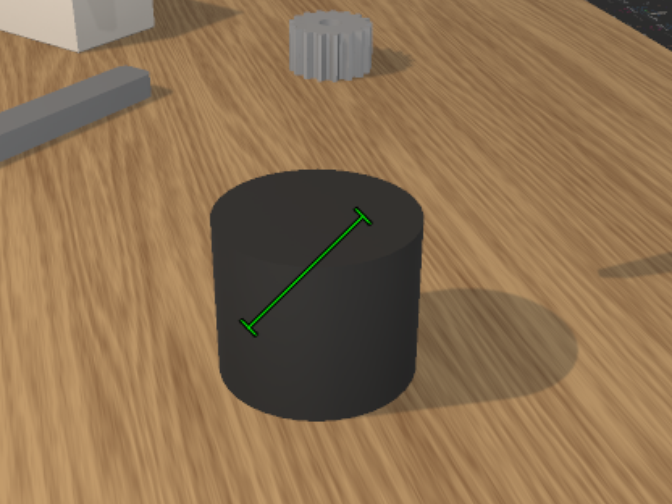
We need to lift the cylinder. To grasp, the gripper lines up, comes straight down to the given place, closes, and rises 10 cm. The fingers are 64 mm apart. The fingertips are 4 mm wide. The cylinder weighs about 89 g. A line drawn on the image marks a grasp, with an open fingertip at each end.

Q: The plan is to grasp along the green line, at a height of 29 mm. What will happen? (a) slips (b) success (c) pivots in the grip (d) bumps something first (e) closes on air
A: b
